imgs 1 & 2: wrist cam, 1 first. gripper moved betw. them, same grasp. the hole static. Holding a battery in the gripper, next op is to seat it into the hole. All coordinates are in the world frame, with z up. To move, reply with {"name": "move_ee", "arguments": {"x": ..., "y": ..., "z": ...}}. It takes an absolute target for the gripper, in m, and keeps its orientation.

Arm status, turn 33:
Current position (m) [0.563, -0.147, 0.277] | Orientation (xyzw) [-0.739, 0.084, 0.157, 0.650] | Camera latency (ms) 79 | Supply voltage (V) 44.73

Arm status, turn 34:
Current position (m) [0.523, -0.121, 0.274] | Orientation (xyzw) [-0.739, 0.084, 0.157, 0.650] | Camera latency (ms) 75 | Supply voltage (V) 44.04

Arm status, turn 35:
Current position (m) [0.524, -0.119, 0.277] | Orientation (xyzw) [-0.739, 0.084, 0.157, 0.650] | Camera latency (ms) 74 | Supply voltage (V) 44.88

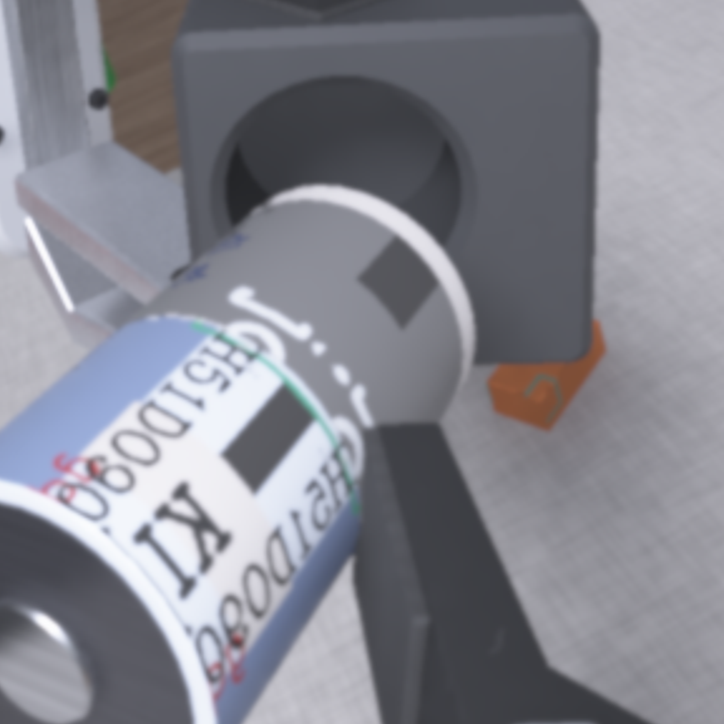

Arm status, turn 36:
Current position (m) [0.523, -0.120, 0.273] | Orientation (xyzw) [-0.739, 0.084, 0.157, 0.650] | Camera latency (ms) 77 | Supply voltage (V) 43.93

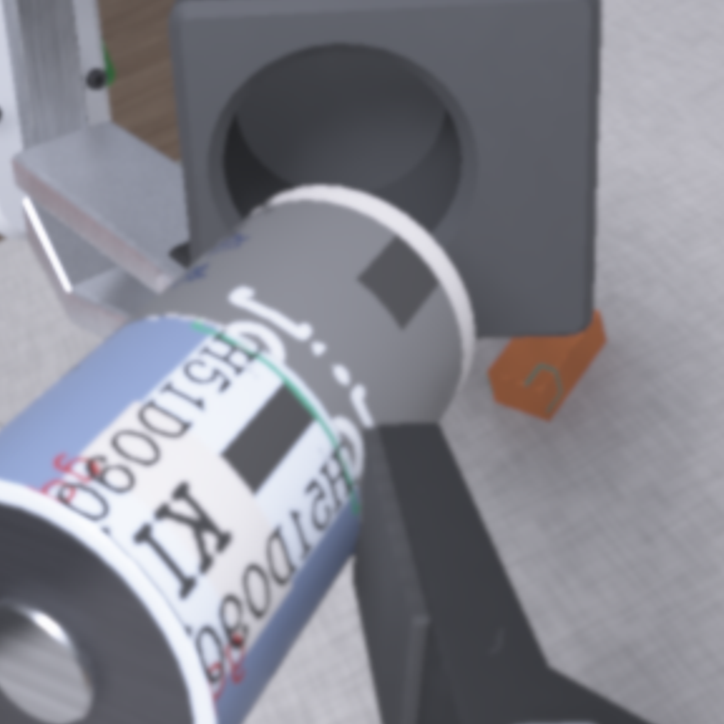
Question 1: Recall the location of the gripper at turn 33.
[0.563, -0.147, 0.277]
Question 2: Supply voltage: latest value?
43.93 V
